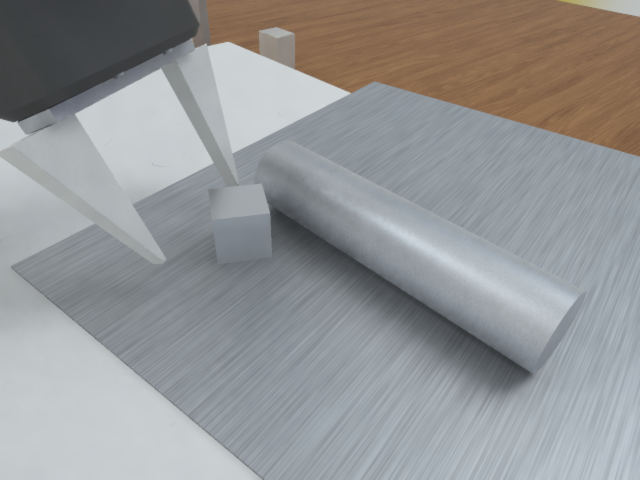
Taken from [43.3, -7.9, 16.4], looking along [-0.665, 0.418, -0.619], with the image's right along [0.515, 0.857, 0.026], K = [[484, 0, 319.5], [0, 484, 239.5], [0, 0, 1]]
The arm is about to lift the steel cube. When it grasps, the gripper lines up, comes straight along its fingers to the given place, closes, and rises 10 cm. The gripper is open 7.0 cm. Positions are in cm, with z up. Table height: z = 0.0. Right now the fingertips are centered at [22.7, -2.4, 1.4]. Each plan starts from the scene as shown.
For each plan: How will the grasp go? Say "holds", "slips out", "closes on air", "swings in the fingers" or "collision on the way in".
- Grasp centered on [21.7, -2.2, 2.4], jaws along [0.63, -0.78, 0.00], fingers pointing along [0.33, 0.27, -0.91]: closes on air
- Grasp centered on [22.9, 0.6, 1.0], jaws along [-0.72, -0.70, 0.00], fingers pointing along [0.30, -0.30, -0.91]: collision on the way in
